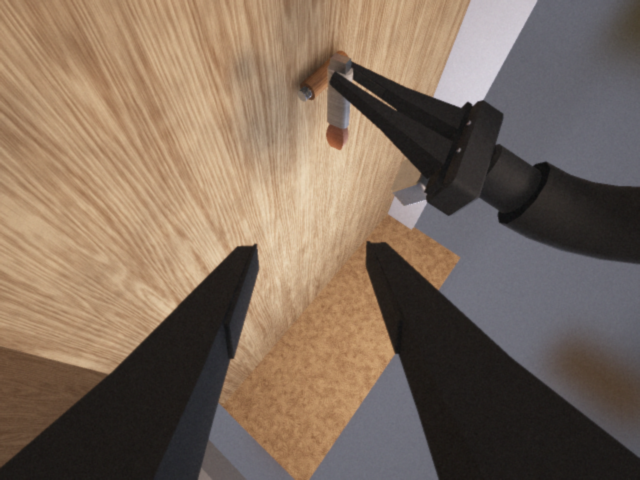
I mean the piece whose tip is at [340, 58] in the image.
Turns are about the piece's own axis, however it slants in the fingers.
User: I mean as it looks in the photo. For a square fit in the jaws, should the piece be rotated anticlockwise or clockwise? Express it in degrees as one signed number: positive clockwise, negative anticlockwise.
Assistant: -5.9
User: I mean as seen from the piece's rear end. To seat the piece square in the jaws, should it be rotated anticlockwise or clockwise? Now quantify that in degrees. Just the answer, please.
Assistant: Clockwise, 5.9 degrees
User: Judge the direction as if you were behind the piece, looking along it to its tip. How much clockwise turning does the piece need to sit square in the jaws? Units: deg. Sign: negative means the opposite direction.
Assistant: 5.9
